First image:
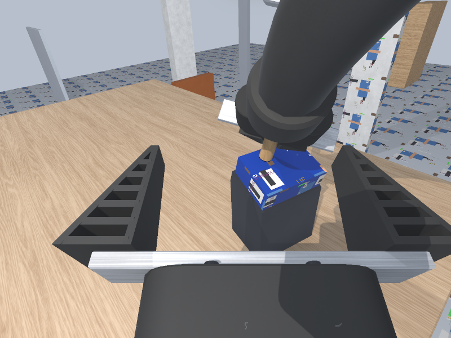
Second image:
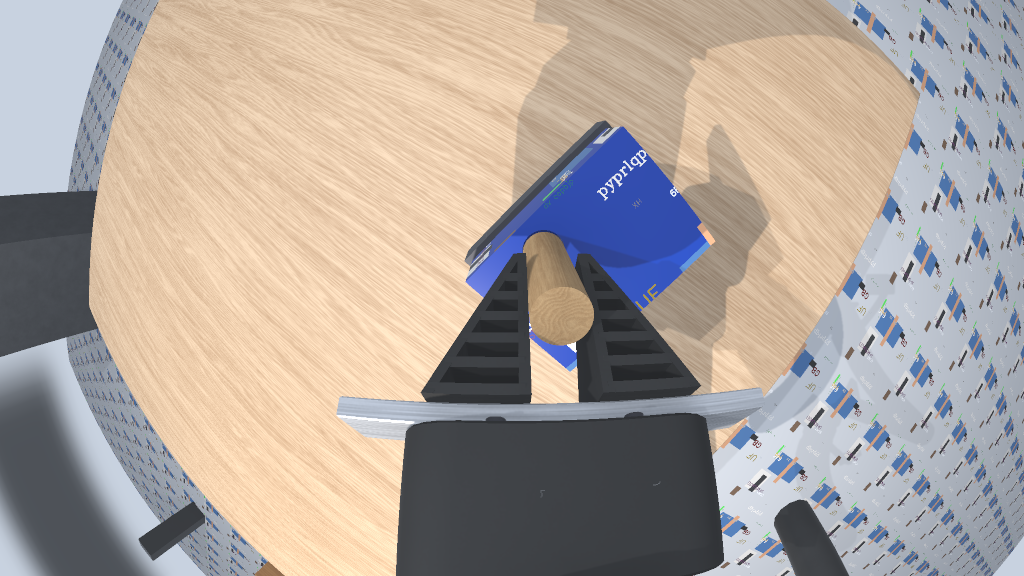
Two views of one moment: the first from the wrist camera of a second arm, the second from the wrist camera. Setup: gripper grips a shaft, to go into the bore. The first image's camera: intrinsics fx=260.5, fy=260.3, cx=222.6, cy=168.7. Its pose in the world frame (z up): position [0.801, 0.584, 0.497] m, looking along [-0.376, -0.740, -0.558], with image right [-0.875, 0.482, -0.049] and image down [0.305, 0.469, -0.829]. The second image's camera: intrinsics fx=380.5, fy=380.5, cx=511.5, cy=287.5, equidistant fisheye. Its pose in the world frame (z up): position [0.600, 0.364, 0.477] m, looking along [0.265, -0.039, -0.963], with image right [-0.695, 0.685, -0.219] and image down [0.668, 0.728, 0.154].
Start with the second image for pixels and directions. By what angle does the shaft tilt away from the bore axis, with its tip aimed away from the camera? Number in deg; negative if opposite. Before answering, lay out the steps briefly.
Tip at [543, 252]
50 mm back along its center line: [557, 300]
If it were straight, that would be at [557, 300]
The difference has a component of 0.3 px nearer to the camera
At about 3.15 px/mm, that's 0.3 / 3.15 = 0.1 mm
Its tail end leans asin(0.1 / 50) = 0° that way
Answer: 0
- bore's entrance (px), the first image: [265, 156]
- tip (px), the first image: [265, 156]
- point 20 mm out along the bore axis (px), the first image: [269, 145]
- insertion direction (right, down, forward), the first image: [-0.10, 0.65, 0.76]
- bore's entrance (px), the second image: [543, 250]
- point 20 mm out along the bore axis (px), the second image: [547, 265]
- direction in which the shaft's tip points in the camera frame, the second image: [0.00, -0.37, 0.93]
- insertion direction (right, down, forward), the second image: [0.00, -0.37, 0.93]
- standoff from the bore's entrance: 1.3 mm
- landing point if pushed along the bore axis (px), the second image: [543, 251]
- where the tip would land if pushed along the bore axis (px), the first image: [265, 157]
